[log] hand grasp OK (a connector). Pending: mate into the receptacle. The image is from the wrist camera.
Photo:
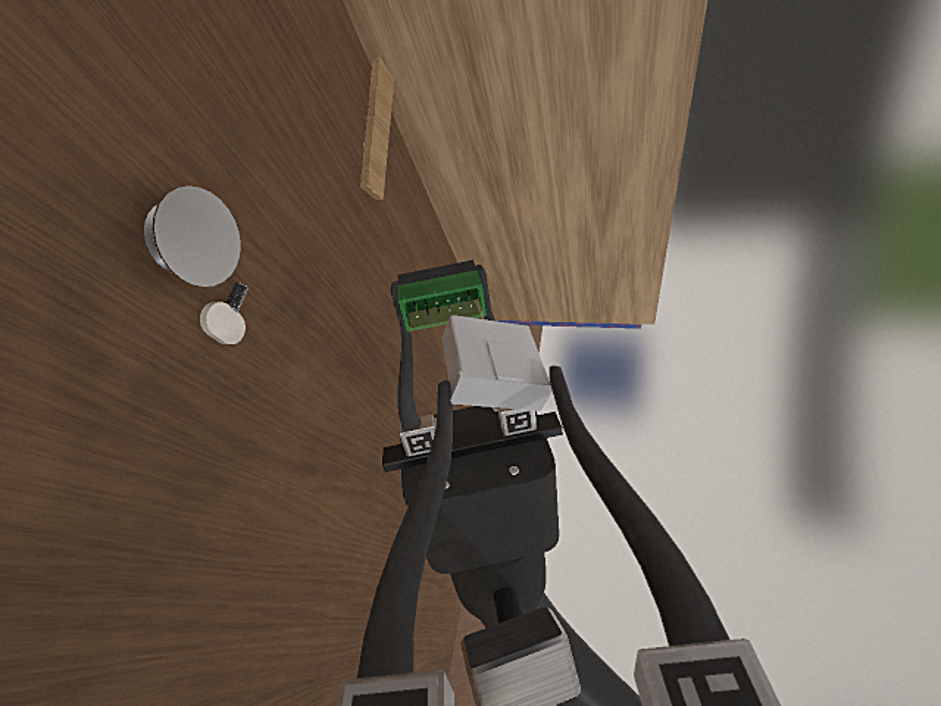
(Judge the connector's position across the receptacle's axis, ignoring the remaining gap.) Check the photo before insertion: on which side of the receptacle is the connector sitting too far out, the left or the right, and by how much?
The right, 12 mm
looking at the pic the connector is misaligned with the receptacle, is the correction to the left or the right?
to the left
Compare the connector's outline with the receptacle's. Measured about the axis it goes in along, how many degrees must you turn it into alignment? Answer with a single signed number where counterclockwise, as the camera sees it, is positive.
+25 degrees
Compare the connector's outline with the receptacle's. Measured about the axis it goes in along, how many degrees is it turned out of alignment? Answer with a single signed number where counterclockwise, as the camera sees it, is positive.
-25 degrees
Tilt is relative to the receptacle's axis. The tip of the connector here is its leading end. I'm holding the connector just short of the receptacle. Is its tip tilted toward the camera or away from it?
Toward the camera.
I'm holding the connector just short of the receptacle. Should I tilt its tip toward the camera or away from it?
Away from the camera.
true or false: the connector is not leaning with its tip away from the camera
true
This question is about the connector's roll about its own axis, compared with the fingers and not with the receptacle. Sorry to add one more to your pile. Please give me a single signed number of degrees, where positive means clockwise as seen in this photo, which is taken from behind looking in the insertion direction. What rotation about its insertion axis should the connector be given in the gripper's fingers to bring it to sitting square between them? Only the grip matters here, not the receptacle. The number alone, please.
-26
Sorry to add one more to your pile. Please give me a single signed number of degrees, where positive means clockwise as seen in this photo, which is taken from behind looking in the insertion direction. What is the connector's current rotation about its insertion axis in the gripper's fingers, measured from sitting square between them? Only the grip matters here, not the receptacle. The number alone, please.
26
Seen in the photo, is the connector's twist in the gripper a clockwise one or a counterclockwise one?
It's a clockwise twist.
